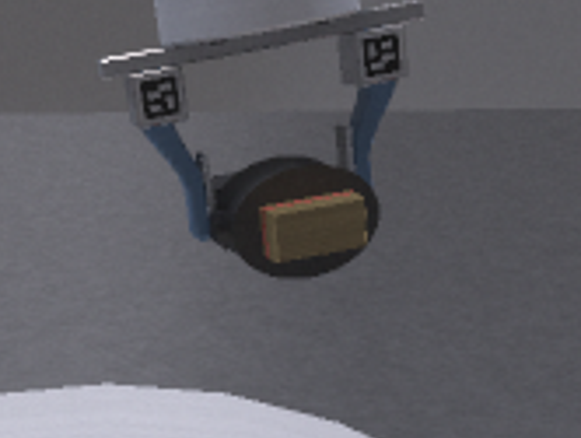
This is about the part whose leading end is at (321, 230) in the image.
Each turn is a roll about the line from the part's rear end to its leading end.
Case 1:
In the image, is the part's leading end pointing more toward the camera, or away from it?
toward
